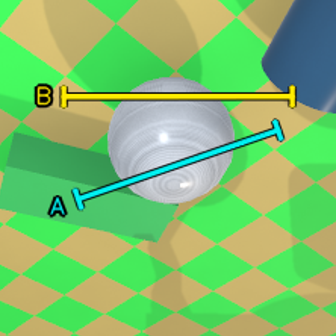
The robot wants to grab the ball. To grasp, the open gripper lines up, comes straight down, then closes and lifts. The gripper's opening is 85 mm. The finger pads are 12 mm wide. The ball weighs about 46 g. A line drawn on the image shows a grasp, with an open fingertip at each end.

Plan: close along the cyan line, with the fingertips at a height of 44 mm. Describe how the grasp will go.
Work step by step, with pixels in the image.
Open fingertips: [78, 199] and [278, 130]
Way in: clear.
The fingers overlap it by 9 mm from their tips.
They meet a corner or a slope.
That's too steep for friction to hold.
Answer: It slips out of the fingers as they lift.
